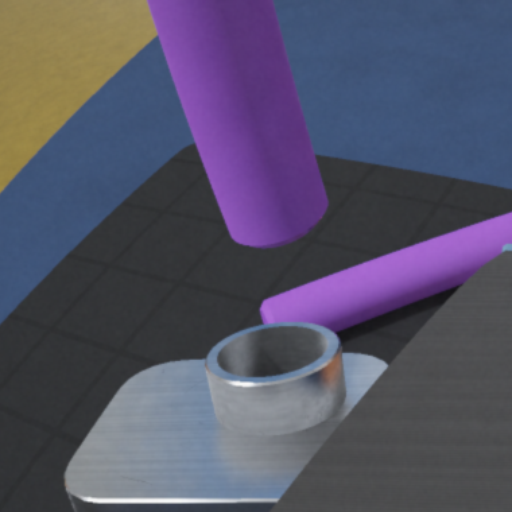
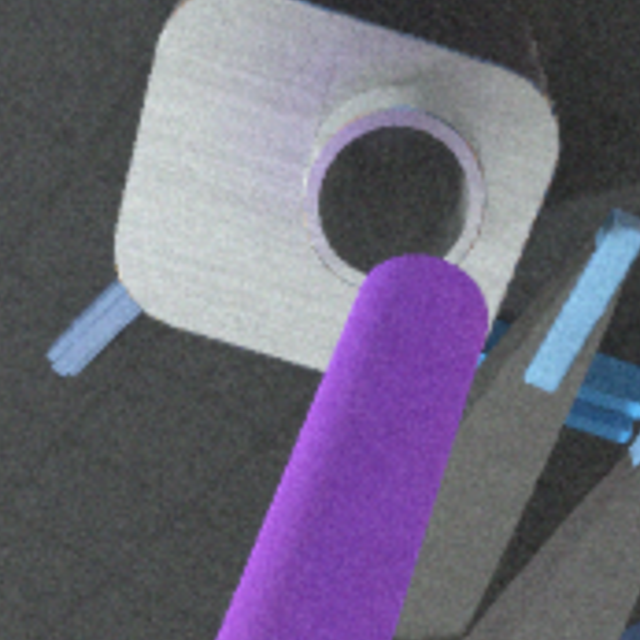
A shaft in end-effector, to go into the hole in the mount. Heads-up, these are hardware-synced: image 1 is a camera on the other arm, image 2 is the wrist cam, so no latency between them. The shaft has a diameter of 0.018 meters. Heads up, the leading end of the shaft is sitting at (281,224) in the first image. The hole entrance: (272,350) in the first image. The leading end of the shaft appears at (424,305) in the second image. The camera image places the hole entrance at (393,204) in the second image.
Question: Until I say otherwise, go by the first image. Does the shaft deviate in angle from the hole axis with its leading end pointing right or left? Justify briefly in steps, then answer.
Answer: Leading end at (281,224)
30 mm back along its center line: (230,68)
If it were straight, that would be at (266,53)
The difference has a component of 36.7 px left
At about 6.22 px/mm, that's 36.7 / 6.22 = 5.9 mm
Its tail end leans asin(5.9 / 30) = 11° that way, so its leading end points right
So: Right
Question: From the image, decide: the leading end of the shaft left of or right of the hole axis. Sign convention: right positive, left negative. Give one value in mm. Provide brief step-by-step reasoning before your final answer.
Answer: Leading end at (281,224), hole at (272,350)
Gap along the axis ≈ 25.9 mm
Pushed straight in, it lands at (298,356)
Its miss has a component of 24.8 px right
Scale that way ≈ 5.17 px/mm
Offset = 24.8 / 5.17 = 4.8 mm
So: 4.8
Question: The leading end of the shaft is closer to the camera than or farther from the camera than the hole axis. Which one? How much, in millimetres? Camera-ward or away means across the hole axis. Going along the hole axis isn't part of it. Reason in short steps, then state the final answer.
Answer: The first image: leading end at (281,224), hole at (272,350)
The second image: leading end at (424,305), hole at (393,204)
Let g be the gap along the axis, d the offset away from the first image's camera, and s the offset to the right in the first image
s ≈ 4.8 mm
In the first image it looks 21.4 mm out along the axis: 0.91 g + 0.42 d - 0.01 s = 21.4
In the second image it looks 12.7 mm out along the axis: 0.31 g - 0.95 d + 0.06 s = 12.7
Solving: g = 25.7 mm, d = -4.7 mm
So: 4.7 mm closer
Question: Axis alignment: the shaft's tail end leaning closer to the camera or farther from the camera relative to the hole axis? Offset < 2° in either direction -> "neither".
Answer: Closer
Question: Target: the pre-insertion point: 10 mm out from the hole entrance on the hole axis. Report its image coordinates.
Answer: (265,302)
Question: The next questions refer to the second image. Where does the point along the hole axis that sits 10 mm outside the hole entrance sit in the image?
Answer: (392,228)
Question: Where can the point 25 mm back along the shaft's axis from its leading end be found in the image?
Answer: (382,425)
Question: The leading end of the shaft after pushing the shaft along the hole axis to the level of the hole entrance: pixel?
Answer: (423,238)
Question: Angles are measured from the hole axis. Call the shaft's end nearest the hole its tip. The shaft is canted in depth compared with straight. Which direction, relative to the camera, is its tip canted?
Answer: Toward the camera
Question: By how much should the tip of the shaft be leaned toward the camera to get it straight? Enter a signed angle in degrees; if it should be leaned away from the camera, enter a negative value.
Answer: -13°
